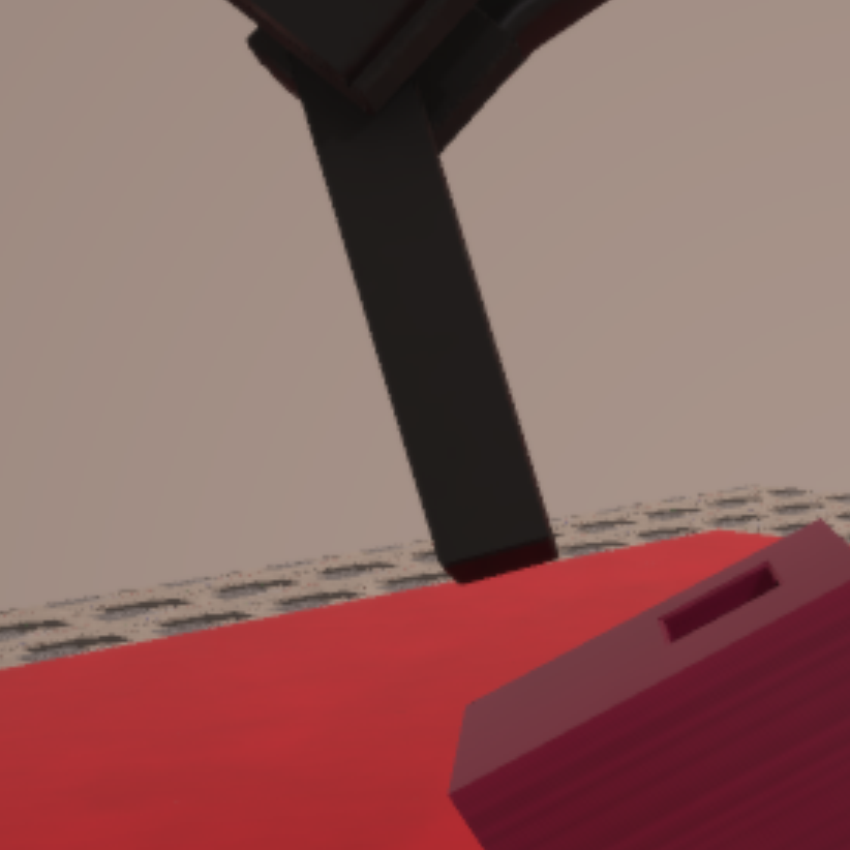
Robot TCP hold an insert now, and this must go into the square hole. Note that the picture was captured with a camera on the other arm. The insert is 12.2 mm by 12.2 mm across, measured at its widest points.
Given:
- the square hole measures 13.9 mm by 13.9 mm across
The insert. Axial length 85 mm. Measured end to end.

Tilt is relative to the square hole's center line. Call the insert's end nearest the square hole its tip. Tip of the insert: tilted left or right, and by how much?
Left by 13.0°
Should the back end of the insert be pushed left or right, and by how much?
Left, 13.0°
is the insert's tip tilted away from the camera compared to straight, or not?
no
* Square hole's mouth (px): (719,601)
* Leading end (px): (503,563)
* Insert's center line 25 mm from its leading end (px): (441,357)
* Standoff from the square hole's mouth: 14 mm
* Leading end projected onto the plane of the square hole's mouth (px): (567,670)
